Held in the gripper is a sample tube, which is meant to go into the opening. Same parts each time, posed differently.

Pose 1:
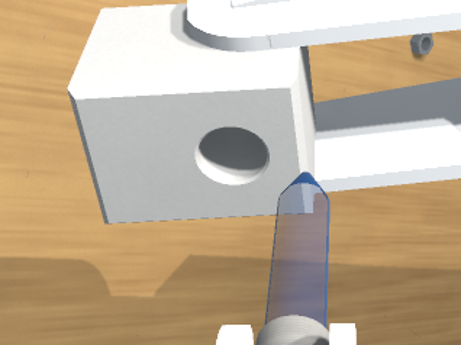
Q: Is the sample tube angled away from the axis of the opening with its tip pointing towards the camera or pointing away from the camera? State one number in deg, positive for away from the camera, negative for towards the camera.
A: 5

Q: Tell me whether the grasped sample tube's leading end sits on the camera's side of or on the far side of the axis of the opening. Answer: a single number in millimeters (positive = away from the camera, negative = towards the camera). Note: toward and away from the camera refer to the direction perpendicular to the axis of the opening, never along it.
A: -2

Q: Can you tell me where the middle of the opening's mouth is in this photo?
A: [232, 156]

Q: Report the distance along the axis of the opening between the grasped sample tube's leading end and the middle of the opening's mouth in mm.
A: 6 mm

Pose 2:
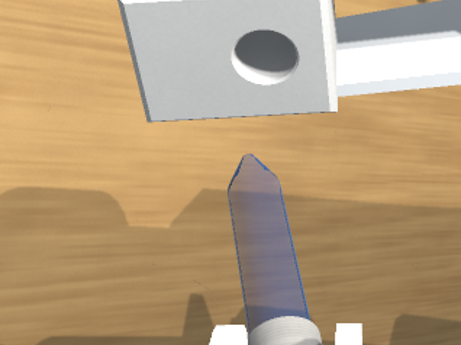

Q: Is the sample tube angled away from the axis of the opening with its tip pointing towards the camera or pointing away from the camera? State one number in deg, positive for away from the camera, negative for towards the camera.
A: 3

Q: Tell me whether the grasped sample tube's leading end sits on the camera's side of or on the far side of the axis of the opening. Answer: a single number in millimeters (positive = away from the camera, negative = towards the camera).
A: -1

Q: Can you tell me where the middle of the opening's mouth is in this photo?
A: [265, 57]

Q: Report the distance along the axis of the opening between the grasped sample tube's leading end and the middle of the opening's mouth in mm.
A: 29 mm

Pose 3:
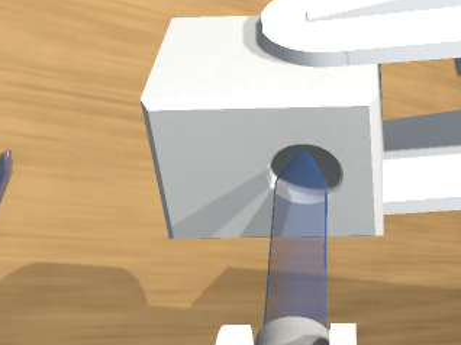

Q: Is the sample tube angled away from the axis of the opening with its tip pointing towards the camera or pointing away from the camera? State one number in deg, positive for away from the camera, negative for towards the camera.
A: -2

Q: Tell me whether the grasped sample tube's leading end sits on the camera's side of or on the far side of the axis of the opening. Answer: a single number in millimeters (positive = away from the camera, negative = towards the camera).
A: -5

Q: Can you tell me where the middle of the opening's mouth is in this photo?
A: [304, 174]

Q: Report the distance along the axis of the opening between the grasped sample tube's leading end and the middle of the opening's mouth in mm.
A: 1 mm

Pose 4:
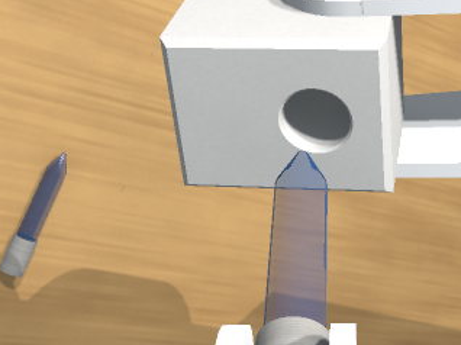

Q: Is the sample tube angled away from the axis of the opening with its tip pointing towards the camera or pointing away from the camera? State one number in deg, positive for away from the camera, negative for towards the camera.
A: -4

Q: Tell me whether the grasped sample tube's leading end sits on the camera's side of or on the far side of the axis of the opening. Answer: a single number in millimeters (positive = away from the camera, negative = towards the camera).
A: 2

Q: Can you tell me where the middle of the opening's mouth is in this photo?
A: [315, 121]

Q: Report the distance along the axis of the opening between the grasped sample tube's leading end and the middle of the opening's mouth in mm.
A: 8 mm

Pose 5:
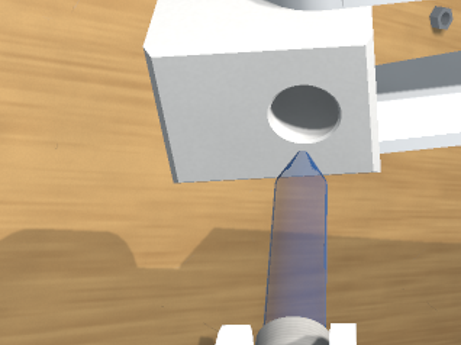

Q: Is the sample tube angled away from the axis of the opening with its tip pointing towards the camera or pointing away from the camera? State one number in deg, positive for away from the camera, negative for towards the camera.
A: 0

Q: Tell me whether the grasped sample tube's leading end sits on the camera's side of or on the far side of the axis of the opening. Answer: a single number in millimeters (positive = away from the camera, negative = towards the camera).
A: 0

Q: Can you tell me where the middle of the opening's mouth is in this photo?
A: [304, 114]

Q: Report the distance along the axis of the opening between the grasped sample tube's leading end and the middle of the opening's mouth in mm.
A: 11 mm

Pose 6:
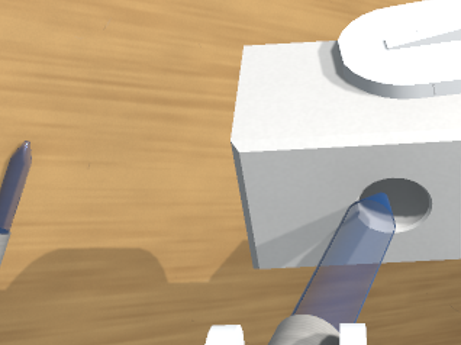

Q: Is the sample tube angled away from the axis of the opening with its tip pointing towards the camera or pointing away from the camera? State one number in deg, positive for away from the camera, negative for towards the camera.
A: 14

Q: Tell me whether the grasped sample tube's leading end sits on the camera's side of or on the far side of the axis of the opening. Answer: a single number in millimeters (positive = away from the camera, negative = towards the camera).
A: -3

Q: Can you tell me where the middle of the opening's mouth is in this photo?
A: [393, 206]

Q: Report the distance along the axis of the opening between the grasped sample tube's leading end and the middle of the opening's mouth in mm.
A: 1 mm

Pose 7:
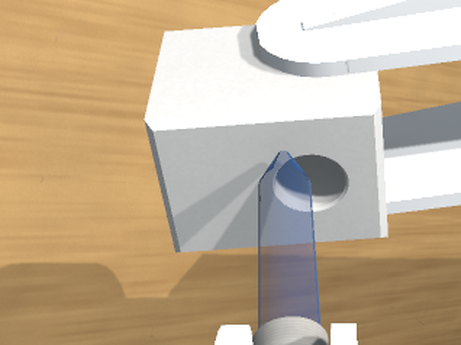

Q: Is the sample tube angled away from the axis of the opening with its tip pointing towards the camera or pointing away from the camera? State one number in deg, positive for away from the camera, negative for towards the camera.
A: 0

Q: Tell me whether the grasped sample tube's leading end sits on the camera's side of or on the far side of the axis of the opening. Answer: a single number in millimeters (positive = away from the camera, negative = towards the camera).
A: -7

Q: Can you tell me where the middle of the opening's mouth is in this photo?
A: [310, 183]

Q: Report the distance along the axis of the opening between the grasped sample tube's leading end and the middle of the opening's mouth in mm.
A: 1 mm

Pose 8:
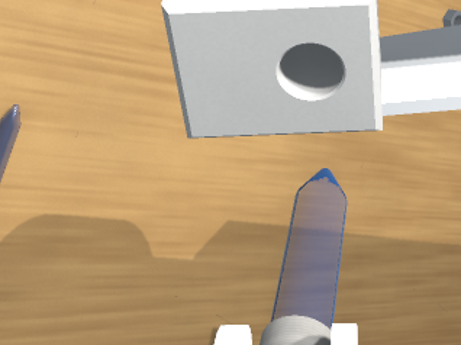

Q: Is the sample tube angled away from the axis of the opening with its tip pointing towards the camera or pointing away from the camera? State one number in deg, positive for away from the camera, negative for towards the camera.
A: 4

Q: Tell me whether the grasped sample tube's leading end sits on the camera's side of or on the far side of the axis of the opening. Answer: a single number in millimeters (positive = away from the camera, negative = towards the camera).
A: 4

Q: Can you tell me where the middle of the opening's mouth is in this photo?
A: [310, 72]

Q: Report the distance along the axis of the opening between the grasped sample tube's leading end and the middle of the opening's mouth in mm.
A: 23 mm
